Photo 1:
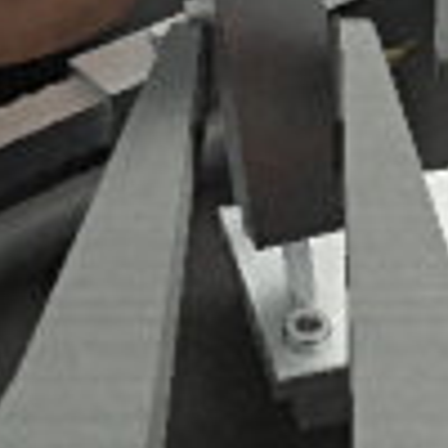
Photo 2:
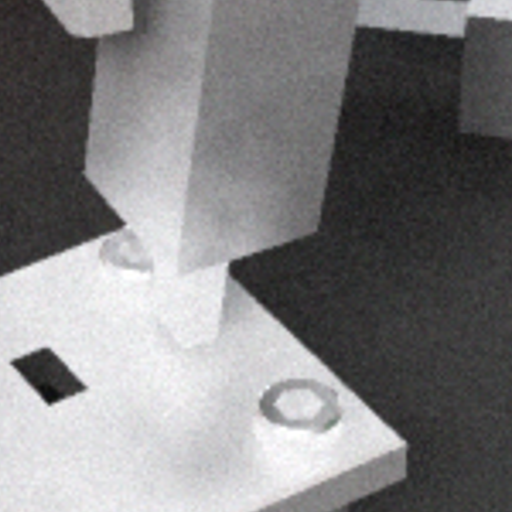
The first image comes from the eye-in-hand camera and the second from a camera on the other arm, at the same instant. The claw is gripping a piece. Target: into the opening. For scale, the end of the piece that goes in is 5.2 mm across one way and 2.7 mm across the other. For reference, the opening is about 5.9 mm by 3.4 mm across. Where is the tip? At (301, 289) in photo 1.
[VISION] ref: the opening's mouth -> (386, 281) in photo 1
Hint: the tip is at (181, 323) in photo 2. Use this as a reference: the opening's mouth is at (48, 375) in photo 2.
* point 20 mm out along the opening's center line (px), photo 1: (390, 152)
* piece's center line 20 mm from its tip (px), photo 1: (283, 152)
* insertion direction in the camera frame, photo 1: [0.00, 0.89, 0.46]
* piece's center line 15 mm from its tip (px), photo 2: (205, 164)
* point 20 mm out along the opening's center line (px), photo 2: (34, 150)
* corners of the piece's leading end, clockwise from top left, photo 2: (148, 307), (178, 297), (215, 340), (185, 351)
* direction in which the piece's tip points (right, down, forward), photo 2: [-0.06, 0.67, 0.74]
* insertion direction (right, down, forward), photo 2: [0.06, 0.71, 0.70]
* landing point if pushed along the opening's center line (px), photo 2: (182, 329)
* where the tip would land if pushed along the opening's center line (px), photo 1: (301, 292)
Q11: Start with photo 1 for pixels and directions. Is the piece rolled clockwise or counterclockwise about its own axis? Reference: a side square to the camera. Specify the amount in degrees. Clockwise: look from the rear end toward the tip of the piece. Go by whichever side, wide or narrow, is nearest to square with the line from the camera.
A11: Hard to tell from this view: somewhere between 11° clockwise and 26° counterclockwise. I'd look again from closer, or from another side.
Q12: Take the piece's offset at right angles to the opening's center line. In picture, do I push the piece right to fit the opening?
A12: Yes
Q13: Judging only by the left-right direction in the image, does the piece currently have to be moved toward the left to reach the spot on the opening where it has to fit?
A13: No
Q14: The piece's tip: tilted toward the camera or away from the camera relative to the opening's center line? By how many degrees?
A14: 4° toward
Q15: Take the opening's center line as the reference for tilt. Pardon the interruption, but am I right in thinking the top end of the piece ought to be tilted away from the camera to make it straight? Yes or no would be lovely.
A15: No
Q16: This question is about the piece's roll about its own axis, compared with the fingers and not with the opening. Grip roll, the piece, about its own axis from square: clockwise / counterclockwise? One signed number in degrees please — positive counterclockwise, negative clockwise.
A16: 15
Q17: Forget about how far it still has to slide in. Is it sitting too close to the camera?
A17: Yes
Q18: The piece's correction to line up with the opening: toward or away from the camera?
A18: Away
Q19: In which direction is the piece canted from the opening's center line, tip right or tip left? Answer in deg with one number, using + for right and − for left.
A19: 6
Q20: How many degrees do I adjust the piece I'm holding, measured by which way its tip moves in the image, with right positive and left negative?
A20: -6°
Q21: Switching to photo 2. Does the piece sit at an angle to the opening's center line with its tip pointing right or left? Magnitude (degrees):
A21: 7° left
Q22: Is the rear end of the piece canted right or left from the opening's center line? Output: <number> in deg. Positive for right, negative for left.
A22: 7
